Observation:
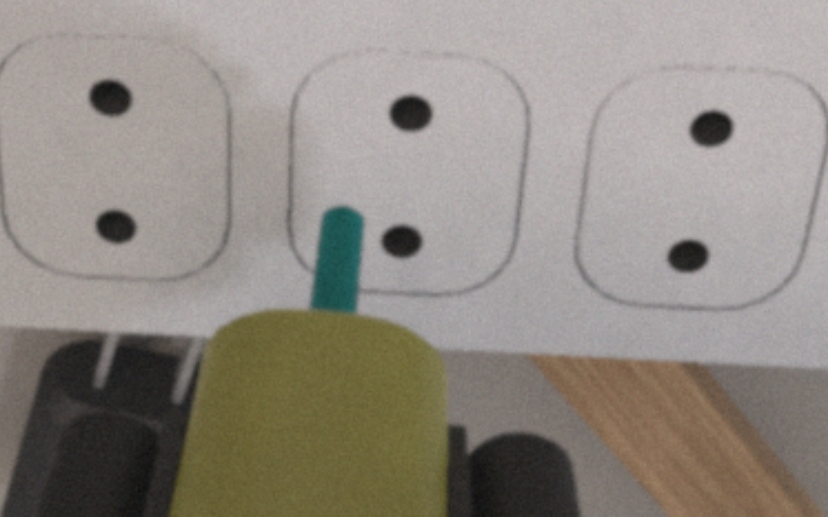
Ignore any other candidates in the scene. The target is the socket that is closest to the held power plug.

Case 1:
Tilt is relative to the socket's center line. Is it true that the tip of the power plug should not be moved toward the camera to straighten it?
Yes
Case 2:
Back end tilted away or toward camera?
away
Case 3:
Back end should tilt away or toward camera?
toward
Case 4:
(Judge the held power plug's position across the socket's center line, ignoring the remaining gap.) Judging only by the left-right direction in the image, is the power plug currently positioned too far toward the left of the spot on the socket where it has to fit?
Yes
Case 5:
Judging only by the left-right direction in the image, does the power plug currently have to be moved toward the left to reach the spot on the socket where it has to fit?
No
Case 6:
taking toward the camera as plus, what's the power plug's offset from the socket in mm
+3.1 mm
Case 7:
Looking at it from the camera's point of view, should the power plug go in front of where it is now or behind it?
behind
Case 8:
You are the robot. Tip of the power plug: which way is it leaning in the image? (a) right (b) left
a
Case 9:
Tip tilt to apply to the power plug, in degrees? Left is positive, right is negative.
+3°
